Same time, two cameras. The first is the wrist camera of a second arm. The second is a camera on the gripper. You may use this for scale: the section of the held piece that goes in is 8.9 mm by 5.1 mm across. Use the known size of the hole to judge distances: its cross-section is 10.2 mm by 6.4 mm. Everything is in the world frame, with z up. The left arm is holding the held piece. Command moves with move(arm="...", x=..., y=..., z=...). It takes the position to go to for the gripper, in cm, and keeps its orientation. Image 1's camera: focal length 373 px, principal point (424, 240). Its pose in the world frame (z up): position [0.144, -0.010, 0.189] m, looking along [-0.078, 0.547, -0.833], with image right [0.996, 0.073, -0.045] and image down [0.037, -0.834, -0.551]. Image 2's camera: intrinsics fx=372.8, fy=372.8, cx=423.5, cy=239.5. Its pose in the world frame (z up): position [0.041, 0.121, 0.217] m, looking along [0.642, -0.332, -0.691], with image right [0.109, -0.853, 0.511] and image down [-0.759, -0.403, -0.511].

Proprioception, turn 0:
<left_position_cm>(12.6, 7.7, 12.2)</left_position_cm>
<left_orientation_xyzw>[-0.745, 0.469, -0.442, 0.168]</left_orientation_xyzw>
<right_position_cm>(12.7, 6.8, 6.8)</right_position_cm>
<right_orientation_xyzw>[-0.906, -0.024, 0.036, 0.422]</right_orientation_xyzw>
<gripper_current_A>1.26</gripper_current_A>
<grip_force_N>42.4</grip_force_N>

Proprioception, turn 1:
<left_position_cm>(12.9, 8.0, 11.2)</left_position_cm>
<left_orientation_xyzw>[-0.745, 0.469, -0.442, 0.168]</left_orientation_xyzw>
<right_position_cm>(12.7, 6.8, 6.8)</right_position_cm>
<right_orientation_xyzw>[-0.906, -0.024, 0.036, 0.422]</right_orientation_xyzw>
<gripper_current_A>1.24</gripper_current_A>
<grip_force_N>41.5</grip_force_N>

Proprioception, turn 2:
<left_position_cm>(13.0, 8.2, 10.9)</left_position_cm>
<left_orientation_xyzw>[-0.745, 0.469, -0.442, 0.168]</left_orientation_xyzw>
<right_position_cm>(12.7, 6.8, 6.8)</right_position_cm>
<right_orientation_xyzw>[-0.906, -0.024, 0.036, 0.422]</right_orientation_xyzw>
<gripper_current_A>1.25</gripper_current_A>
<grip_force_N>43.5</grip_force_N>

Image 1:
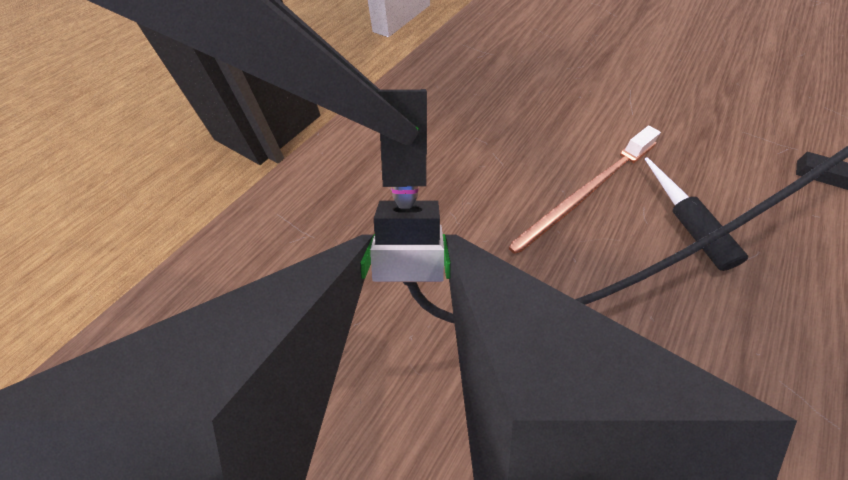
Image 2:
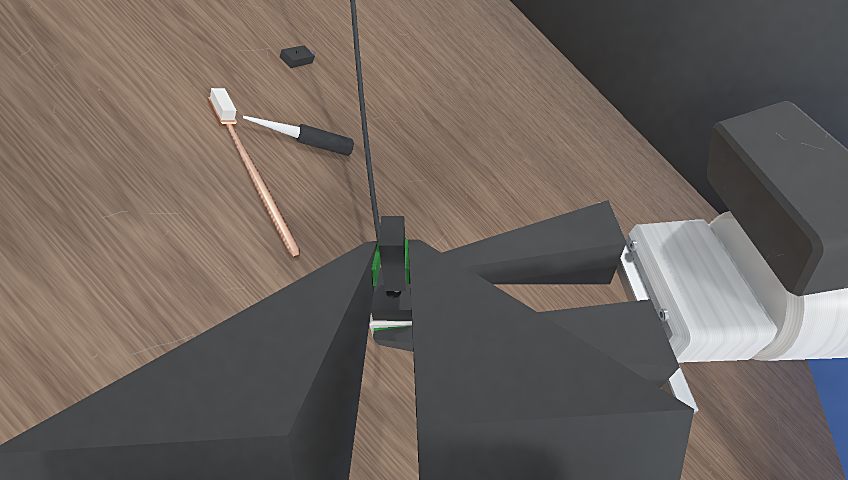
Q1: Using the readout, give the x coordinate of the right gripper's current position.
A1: 12.7 cm
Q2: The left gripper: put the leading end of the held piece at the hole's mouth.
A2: move(arm="left", x=13.1, y=8.3, z=10.7)
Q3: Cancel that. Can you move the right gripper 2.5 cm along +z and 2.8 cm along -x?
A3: move(arm="right", x=9.9, y=6.8, z=9.3)
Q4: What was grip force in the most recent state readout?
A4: 43.5 N
